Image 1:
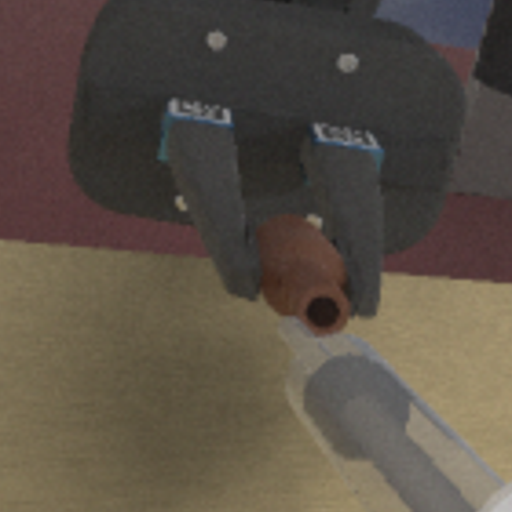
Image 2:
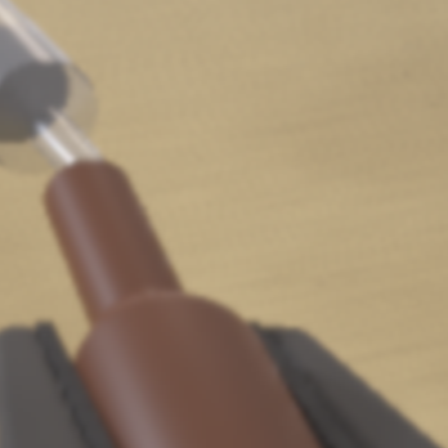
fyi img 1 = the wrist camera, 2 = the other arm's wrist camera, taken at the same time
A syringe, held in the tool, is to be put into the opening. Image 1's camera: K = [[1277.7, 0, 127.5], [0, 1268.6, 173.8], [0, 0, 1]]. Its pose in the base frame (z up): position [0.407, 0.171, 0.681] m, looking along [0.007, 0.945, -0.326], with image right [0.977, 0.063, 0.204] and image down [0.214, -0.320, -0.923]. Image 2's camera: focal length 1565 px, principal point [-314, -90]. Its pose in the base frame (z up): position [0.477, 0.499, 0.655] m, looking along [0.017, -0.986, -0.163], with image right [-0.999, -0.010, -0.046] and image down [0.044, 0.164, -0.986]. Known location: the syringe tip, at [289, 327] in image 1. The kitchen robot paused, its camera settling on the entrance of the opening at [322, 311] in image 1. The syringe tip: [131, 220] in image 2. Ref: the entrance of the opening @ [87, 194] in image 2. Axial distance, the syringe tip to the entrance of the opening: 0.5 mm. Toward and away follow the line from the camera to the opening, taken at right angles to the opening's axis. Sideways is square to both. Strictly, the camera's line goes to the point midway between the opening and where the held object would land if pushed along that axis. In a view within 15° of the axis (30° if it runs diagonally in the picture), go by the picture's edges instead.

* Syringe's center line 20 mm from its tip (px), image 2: [50, 130]
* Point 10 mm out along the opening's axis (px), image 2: [63, 142]
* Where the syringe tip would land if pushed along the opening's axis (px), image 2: [132, 223]
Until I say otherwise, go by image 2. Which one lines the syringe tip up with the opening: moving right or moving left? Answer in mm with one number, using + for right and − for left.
-3
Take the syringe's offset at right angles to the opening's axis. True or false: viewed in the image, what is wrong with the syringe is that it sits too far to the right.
True
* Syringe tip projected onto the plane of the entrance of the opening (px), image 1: [289, 326]
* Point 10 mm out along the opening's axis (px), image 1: [331, 326]
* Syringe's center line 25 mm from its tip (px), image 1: [338, 385]
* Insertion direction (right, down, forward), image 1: [0.02, -0.11, 0.99]
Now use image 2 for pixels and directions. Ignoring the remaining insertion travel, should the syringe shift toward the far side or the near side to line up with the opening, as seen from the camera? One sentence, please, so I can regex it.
It should shift toward the near side.
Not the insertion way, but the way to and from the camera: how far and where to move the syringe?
5 mm closer to the camera
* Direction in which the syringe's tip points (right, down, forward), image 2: [0.17, 0.30, -0.94]
